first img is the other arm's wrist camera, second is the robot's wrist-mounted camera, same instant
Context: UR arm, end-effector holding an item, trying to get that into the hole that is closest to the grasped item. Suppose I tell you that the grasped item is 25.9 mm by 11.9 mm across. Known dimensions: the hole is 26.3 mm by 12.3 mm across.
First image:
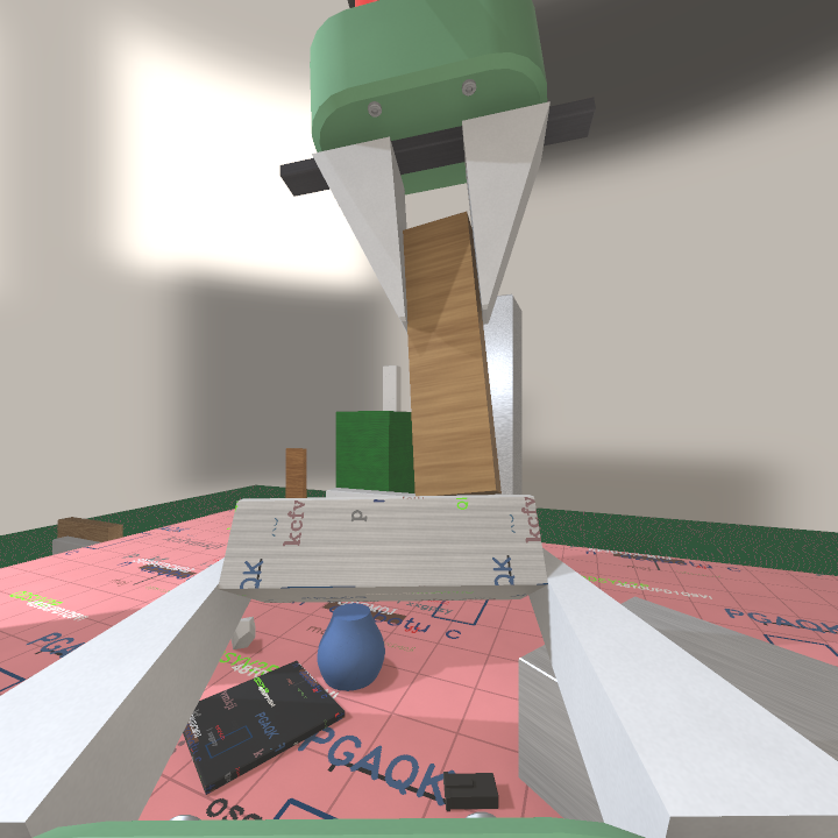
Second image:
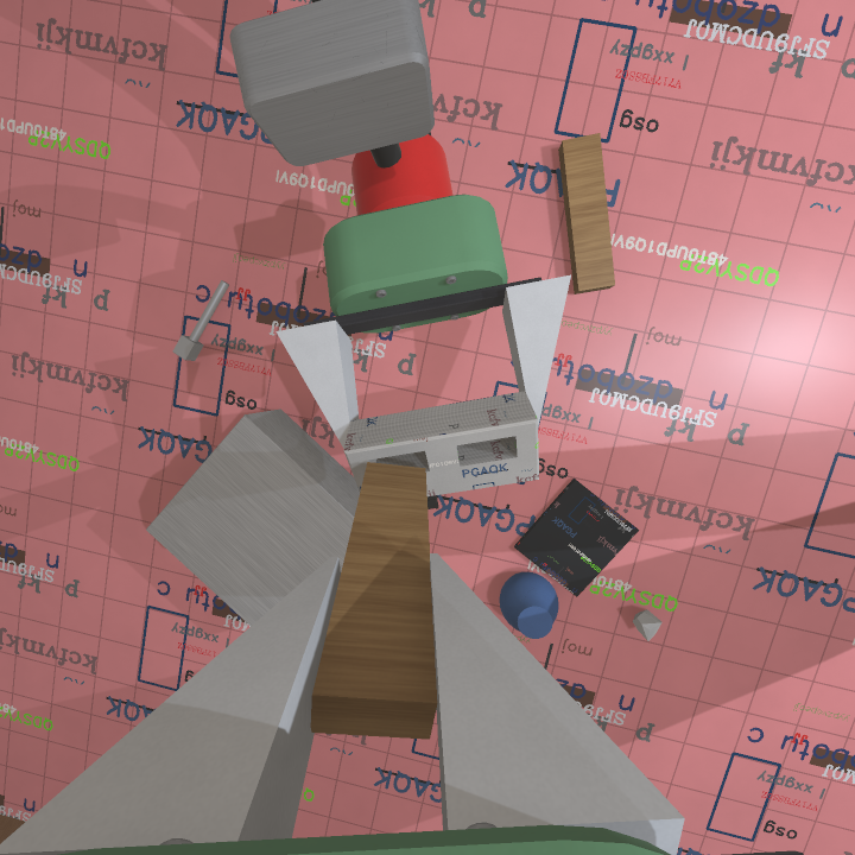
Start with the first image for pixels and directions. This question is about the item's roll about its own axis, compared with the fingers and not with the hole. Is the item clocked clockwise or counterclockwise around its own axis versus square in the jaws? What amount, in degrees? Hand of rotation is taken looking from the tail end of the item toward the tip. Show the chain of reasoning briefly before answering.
Across its tip, its midline runs from (421, 498) to (499, 492)
Square in the fingers, that would run from (419, 498) to (499, 492)
So it's rolled about 9° clockwise
Answer: Clockwise, 9°

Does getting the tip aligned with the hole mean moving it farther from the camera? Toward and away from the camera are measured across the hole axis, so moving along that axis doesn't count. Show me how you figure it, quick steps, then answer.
The first image: tip at (459, 495), hole at (453, 507)
The second image: tip at (395, 476), hole at (399, 465)
Let g be the gap along the axis, d the offset away from the first image's camera, and s the offset to the right in the first image
s ≈ 1.9 mm
In the first image it looks 3.7 mm out along the axis: 0.95 g - 0.3 d = 3.7
In the second image it looks 4.9 mm out along the axis: 0.66 g + 0.74 d + 0.12 s = 4.9
Solving: g = 4.6 mm, d = 2.2 mm
Answer: No

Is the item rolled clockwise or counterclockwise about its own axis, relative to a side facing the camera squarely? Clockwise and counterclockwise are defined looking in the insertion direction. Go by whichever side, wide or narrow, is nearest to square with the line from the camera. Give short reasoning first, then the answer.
Across its tip, its midline runs from (421, 498) to (499, 492)
Square to the camera, that would run from (419, 498) to (499, 493)
So it's rolled about 13° clockwise
Answer: Clockwise

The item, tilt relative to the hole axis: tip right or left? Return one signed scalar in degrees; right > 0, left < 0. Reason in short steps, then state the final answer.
Tip at (459, 495)
50 mm back along its center line: (448, 355)
If it were straight, that would be at (451, 371)
The difference has a component of 2.3 px left
At about 2.69 px/mm, that's 2.3 / 2.69 = 0.9 mm
Its tail end leans asin(0.9 / 50) = 1° that way, so its tip points right
Answer: +1

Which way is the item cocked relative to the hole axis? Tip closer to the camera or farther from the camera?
Farther

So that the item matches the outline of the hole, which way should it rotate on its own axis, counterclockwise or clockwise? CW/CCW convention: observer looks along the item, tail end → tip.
Counterclockwise

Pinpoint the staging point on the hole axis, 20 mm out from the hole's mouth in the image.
(450, 450)

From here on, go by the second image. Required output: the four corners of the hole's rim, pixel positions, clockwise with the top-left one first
(367, 460), (425, 450), (429, 471), (374, 480)

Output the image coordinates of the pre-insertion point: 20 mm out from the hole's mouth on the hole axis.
(397, 497)

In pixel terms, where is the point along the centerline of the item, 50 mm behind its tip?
(388, 550)

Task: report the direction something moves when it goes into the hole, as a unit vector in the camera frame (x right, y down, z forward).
[-0.03, -0.58, 0.81]

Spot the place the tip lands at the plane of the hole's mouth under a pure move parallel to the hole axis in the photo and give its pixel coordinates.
(395, 470)

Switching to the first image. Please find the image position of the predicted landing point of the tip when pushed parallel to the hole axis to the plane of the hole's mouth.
(459, 509)
